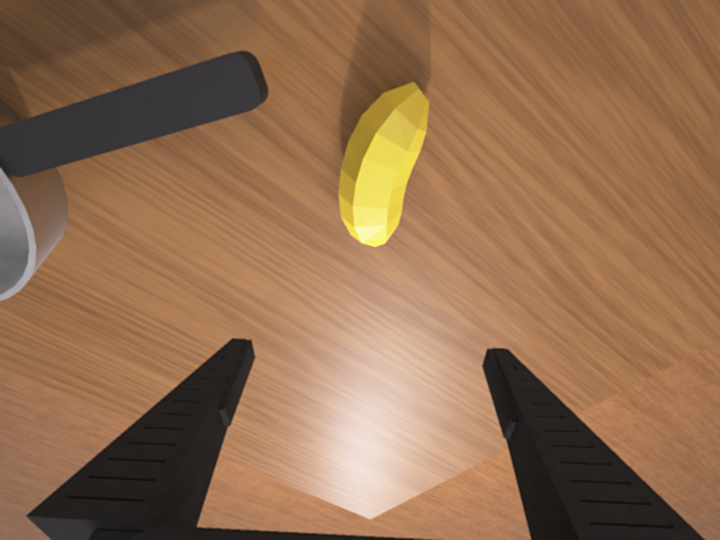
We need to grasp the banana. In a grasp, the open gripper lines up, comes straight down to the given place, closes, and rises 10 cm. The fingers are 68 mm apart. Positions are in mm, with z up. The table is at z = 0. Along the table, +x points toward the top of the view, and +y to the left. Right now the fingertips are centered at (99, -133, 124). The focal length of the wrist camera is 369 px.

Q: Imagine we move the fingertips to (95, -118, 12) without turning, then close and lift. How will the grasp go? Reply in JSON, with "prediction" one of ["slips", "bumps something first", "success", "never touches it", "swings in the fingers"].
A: {"prediction": "success"}

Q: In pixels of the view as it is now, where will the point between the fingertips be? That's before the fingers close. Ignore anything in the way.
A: (345, 205)

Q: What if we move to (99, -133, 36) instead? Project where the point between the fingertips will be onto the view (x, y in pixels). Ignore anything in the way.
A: (372, 219)

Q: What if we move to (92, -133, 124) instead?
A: (367, 367)

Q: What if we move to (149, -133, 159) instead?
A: (366, 286)
